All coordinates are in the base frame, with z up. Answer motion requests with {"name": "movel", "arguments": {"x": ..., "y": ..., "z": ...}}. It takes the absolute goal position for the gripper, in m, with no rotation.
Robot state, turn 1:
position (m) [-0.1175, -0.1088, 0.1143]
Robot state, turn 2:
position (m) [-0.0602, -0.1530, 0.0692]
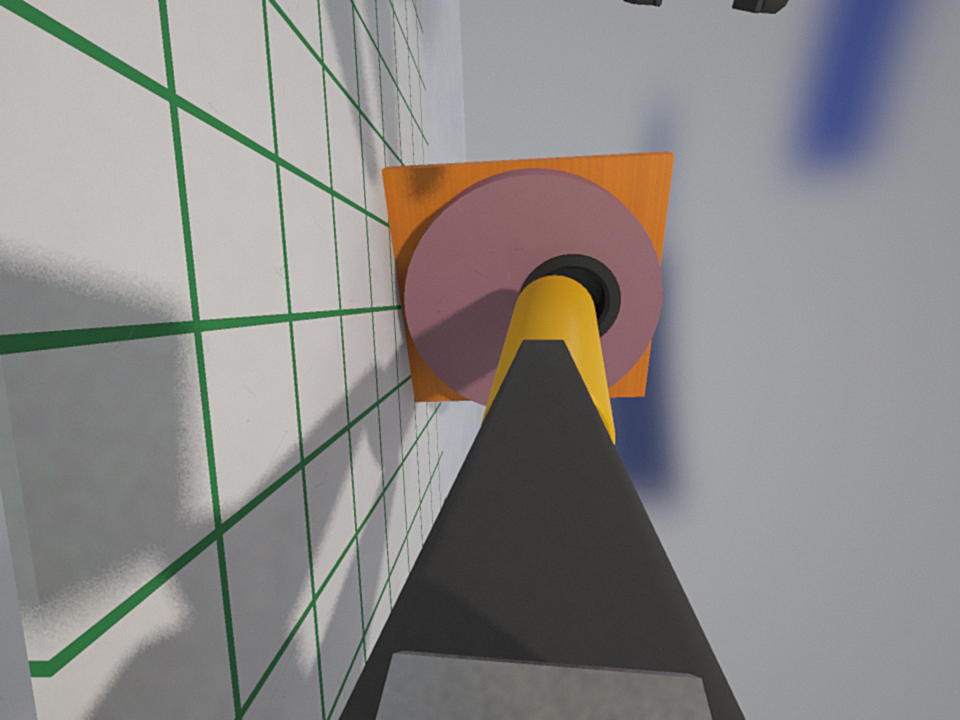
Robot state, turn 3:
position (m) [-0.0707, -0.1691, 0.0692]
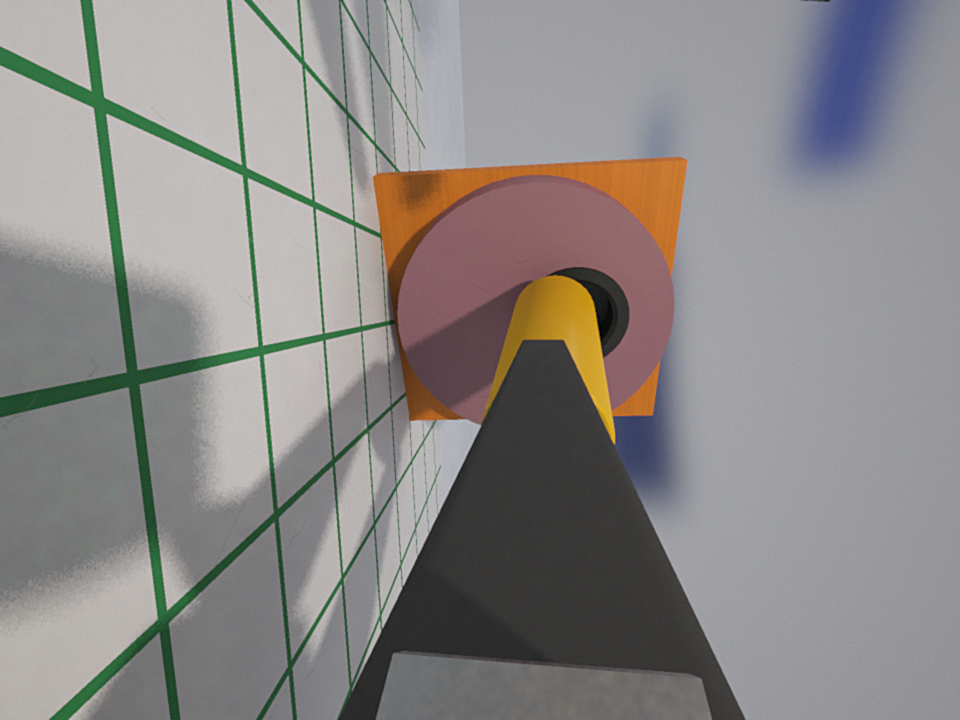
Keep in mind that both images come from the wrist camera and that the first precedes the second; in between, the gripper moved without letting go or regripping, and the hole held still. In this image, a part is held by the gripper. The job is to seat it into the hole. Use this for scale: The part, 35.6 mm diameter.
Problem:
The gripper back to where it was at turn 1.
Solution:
{"name": "movel", "arguments": {"x": -0.1175, "y": -0.1088, "z": 0.1143}}
